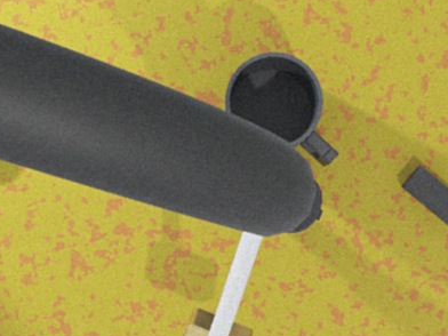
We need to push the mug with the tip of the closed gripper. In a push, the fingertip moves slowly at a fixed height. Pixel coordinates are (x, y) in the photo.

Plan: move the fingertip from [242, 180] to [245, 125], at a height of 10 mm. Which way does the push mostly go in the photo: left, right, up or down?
up

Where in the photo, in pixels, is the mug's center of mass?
[276, 111]

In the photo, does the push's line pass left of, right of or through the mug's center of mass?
Left of it

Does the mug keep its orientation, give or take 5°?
No.
